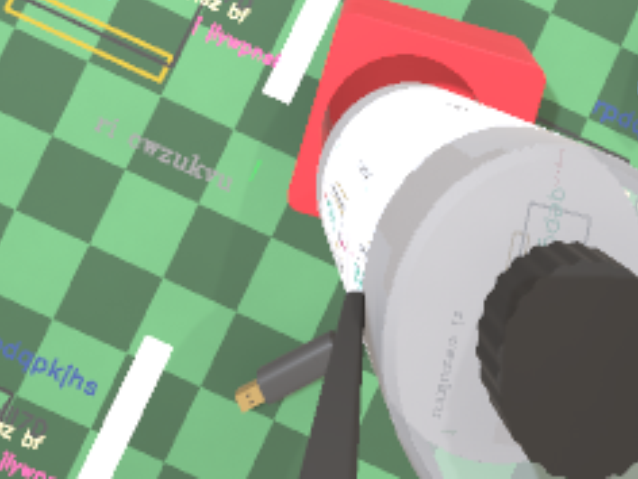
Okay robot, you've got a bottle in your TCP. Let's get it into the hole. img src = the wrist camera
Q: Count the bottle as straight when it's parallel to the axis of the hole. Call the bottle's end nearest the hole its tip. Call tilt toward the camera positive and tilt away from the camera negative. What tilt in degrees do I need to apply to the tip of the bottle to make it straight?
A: +11°

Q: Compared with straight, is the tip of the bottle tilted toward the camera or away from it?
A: The tip is tilted 11° away from the camera.

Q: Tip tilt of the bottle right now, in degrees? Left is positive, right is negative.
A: +11°
